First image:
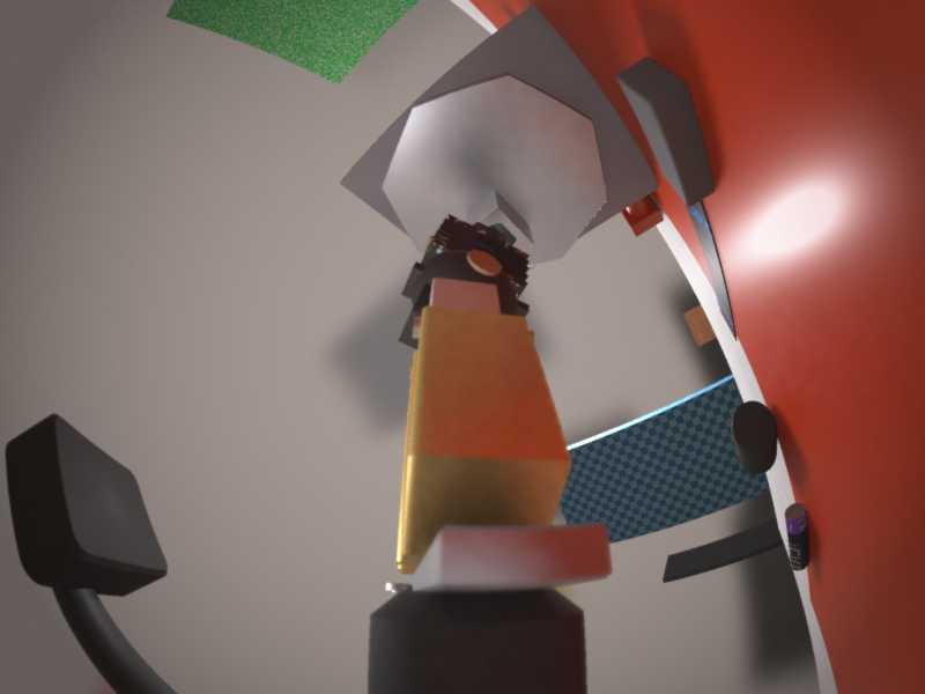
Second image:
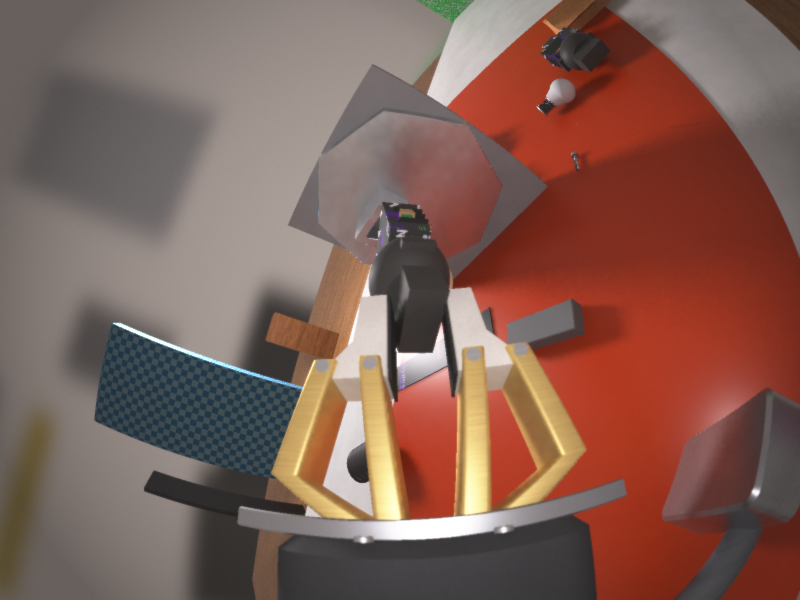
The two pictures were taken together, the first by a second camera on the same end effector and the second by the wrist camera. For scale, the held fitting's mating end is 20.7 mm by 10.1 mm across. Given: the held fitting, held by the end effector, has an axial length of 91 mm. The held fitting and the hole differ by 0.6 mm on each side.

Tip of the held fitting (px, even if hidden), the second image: (391, 225)
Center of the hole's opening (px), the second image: (381, 229)
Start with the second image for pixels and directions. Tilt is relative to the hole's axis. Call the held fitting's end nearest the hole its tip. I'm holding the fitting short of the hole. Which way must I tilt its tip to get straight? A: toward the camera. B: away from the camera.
A
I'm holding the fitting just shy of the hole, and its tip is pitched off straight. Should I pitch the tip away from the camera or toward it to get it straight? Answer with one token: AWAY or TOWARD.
TOWARD
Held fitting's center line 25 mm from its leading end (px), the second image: (397, 243)
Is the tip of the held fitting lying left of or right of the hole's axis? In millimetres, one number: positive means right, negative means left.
6
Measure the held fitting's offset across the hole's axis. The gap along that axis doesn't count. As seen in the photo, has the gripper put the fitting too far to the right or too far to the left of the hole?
It has put it too far to the right.
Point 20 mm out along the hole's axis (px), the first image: (504, 257)
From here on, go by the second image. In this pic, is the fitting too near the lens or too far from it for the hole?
Too near
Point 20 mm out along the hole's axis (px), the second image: (380, 248)
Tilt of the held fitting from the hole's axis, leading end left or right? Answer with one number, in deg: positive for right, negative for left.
-6
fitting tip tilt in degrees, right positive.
-6
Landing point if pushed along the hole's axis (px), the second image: (391, 213)
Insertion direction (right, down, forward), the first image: [0.00, -0.77, 0.64]
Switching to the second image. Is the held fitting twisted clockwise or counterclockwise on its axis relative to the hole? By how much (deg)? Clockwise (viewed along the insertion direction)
23° counterclockwise
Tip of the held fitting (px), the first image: (485, 234)
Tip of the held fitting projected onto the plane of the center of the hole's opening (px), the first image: (484, 222)
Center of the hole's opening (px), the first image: (501, 237)
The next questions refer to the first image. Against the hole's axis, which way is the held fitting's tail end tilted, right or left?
Left
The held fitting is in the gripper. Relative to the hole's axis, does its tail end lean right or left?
Left
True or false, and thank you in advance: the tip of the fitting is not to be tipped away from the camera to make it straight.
True
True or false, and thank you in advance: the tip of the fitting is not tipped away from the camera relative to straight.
False
